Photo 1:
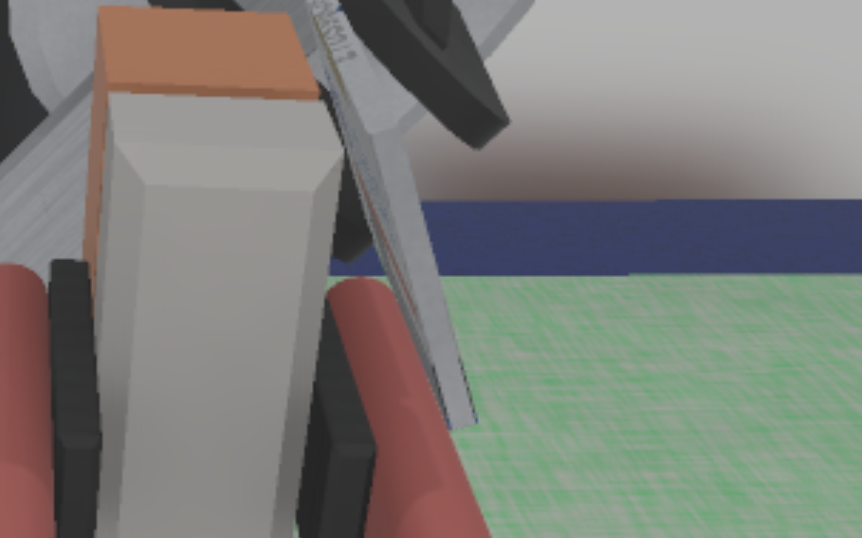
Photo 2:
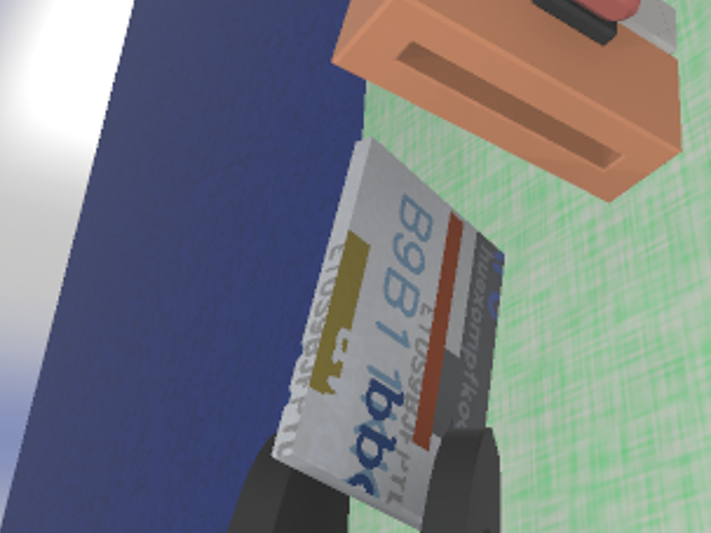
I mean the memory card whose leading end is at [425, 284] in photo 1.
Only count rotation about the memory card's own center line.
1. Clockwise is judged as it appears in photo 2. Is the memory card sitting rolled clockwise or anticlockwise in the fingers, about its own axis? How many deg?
28 degrees anticlockwise
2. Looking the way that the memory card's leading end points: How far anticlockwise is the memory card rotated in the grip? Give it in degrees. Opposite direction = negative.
28
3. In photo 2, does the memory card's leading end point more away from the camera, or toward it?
Away
